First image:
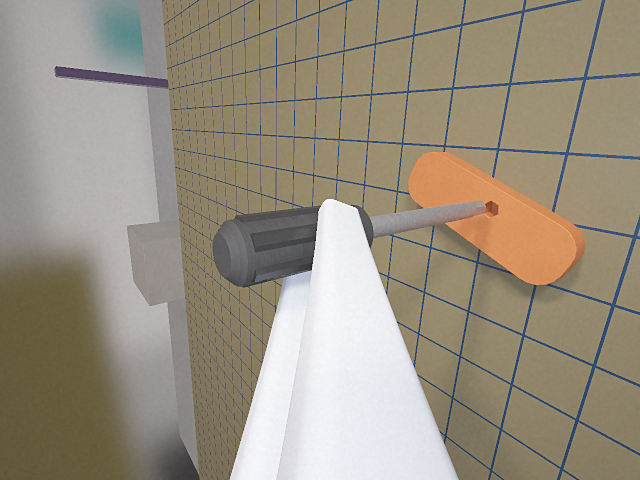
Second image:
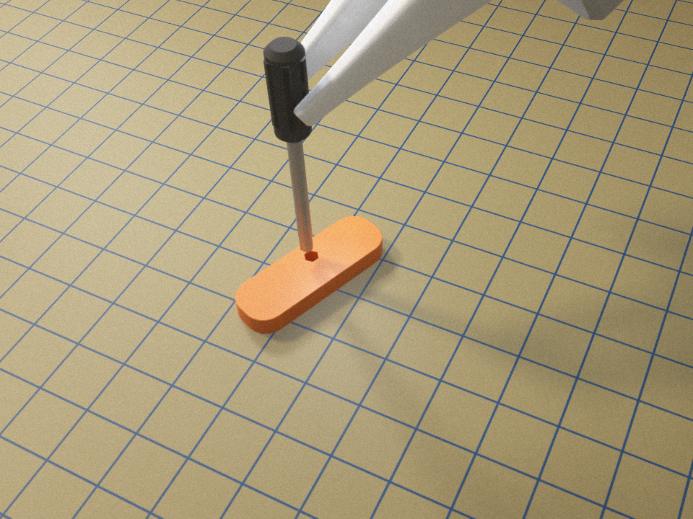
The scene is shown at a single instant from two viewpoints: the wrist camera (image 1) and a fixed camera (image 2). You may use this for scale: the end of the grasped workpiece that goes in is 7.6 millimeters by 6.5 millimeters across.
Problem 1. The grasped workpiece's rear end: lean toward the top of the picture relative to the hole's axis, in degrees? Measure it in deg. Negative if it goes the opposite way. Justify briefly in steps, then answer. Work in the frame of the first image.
Tip at (479, 207)
50 mm back along its center line: (412, 220)
If it were straight, that would be at (412, 220)
The difference has a component of 0.0 px toward the top of the picture
At about 2.59 px/mm, that's 0.0 / 2.59 = 0.0 mm
Its rear end leans asin(0.0 / 50) = 0° that way
=> 0

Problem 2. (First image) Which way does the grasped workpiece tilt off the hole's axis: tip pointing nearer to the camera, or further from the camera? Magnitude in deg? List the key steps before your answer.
If it were straight, the grasped workpiece would be seen about 28° from end-on
It's seen about 28° from end-on
Its rear end leans 28 - 28 = 0°
=> 0°

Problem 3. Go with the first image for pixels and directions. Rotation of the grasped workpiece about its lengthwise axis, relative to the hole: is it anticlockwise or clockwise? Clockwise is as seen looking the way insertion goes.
Clockwise

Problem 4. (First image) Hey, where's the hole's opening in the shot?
(490, 209)

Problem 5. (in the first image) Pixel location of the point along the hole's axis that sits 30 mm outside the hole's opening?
(456, 216)

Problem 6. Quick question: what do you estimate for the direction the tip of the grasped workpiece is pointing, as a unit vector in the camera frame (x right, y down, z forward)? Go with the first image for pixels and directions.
[0.78, -0.15, 0.60]

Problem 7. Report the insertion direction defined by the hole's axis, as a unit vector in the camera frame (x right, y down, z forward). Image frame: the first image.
[0.78, -0.15, 0.60]

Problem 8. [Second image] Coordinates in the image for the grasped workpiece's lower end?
(306, 247)

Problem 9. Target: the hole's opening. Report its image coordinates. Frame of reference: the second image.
(311, 256)

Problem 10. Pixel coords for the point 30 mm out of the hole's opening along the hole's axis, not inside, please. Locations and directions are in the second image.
(307, 217)

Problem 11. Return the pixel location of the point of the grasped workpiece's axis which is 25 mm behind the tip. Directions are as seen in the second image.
(302, 215)

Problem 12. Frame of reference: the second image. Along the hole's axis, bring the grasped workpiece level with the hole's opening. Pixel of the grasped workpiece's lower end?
(307, 257)

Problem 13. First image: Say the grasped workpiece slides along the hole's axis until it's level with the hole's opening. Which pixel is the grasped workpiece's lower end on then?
(487, 206)
